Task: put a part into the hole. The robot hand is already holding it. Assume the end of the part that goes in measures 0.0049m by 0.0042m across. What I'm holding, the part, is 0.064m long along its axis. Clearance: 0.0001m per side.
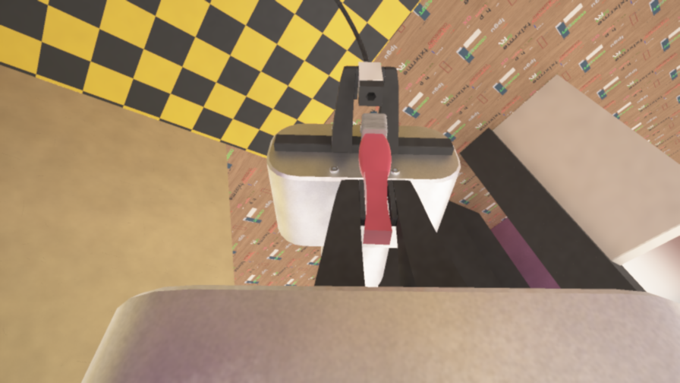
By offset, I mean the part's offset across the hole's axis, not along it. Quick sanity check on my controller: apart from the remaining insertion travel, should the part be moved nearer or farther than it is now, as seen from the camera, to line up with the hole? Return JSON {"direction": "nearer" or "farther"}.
{"direction": "farther"}
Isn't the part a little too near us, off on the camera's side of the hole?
Yes
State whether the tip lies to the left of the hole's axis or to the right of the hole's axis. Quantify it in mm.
0 mm
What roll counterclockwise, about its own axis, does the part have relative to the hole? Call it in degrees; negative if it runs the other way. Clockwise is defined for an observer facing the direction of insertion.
1
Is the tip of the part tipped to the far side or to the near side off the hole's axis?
far side
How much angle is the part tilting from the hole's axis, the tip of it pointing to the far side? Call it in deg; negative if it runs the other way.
2
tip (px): (373, 115)
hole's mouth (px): (371, 96)
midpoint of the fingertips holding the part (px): (375, 183)
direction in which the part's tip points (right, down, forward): [0.05, -0.73, 0.68]
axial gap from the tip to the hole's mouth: 18 mm
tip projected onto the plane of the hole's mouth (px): (371, 93)
